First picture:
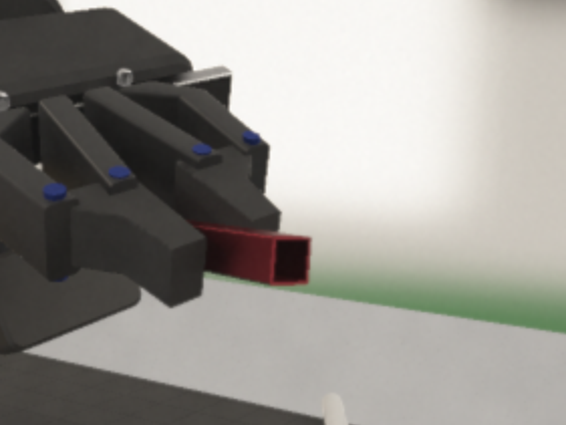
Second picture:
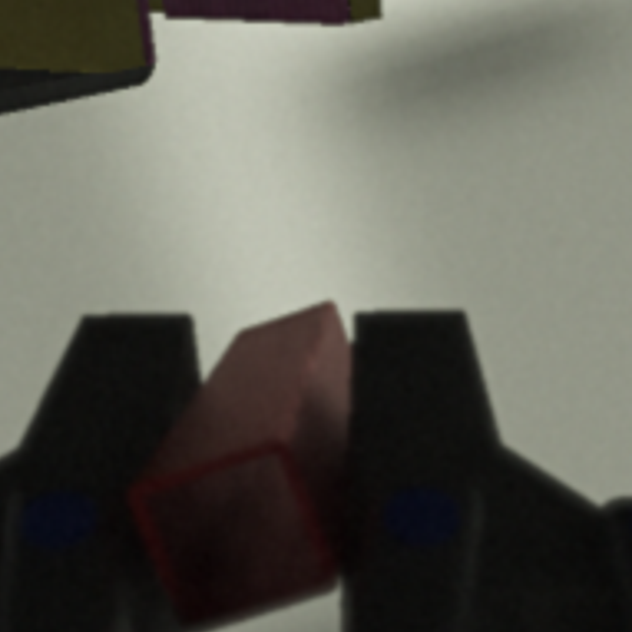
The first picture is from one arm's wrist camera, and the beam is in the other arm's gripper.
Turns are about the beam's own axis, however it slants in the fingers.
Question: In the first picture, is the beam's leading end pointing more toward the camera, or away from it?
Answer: Toward
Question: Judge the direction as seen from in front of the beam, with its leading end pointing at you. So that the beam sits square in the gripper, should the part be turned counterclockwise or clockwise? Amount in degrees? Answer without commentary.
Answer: Counterclockwise, 18°
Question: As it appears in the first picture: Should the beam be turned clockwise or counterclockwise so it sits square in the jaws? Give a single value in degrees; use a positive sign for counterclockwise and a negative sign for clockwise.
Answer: 18
